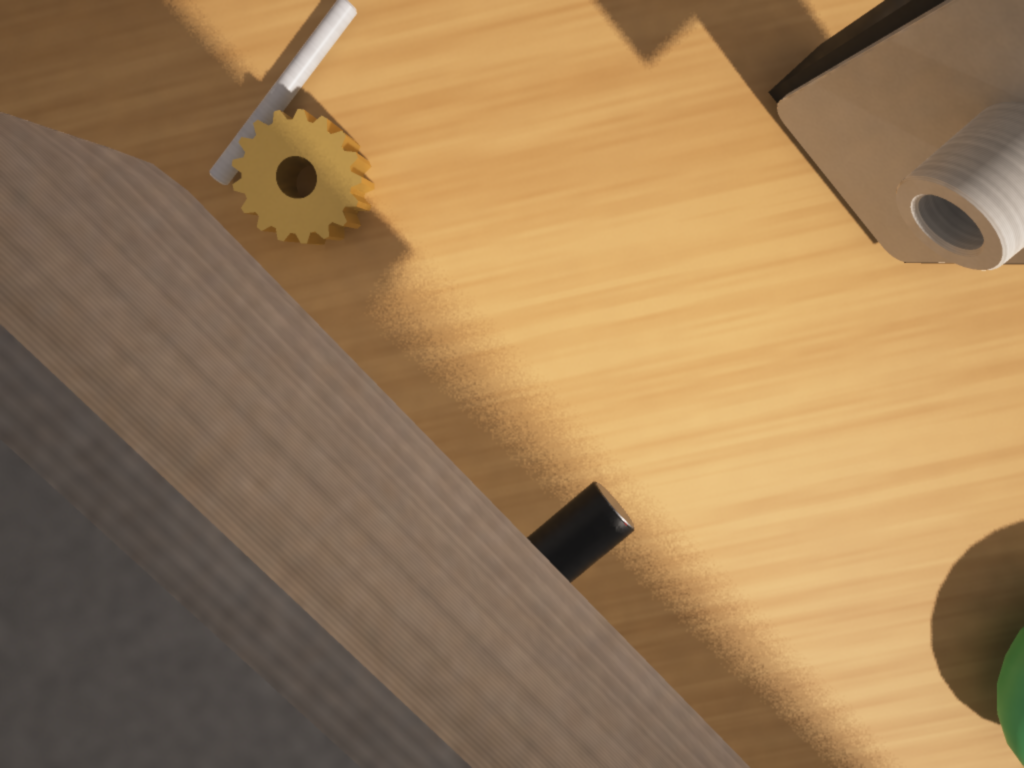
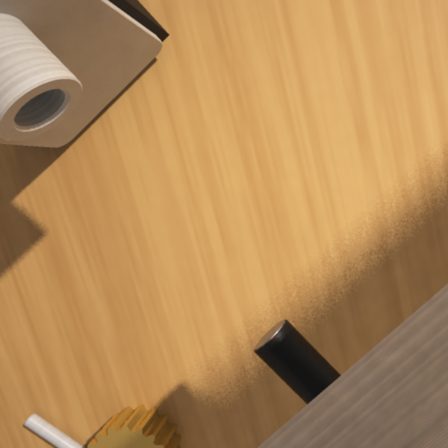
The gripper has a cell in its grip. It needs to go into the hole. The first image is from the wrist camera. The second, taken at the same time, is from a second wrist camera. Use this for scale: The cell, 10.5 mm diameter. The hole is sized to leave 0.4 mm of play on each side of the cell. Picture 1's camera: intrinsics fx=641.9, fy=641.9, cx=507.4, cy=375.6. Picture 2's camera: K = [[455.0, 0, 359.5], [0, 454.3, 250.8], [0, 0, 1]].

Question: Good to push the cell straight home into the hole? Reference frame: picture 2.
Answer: Yes. It's lined up and straight, so slide it straight in.

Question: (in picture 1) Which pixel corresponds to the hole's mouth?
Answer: (946, 225)

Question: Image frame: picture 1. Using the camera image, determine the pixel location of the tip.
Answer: (615, 504)

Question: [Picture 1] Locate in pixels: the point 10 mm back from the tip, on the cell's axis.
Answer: (570, 541)

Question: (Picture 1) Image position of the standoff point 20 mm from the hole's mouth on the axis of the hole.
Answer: (842, 313)

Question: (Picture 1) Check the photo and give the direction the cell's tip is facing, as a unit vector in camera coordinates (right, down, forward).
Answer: [0.74, -0.66, -0.12]

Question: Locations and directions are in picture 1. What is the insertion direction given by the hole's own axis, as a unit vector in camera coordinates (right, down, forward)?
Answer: [0.74, -0.67, -0.12]

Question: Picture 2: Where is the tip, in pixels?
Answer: (269, 334)

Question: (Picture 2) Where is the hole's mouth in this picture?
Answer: (43, 110)

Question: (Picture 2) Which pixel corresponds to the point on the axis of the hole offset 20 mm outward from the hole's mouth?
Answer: (115, 182)

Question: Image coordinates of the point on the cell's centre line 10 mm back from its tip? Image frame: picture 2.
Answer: (298, 363)

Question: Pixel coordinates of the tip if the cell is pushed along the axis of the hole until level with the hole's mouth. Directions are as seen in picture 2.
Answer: (44, 110)

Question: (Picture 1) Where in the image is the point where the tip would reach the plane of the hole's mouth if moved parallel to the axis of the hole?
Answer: (944, 225)
